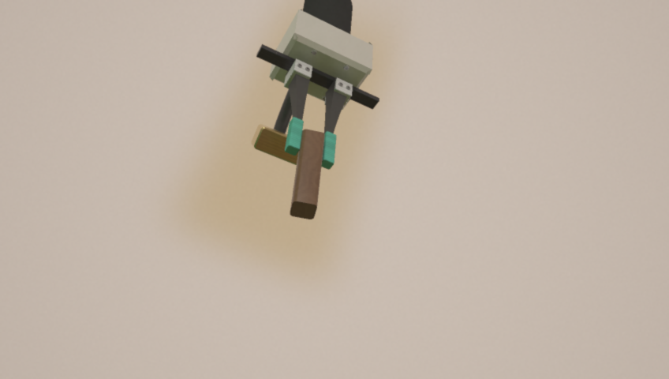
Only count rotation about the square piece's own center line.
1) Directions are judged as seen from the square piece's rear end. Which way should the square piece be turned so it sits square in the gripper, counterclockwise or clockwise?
Counterclockwise
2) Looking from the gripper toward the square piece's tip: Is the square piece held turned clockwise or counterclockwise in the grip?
Clockwise
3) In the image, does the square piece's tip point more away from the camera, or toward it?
Toward
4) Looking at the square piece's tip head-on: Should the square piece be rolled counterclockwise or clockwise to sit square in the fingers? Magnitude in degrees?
Clockwise, 16.0°
